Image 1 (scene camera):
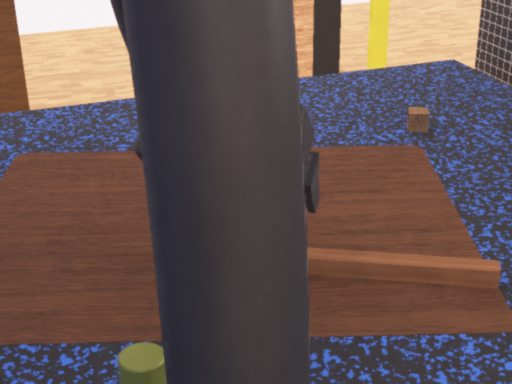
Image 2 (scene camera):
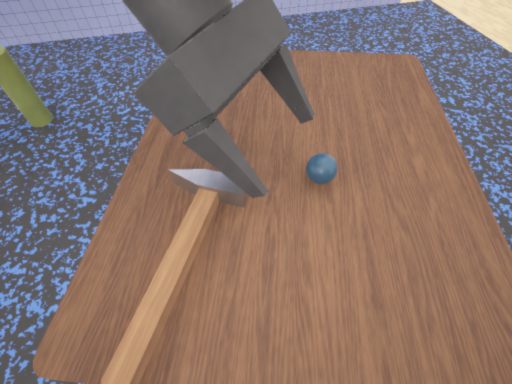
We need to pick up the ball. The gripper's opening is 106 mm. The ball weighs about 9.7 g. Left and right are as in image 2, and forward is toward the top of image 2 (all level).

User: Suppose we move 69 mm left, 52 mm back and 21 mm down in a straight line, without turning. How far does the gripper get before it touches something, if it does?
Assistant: About 64 mm
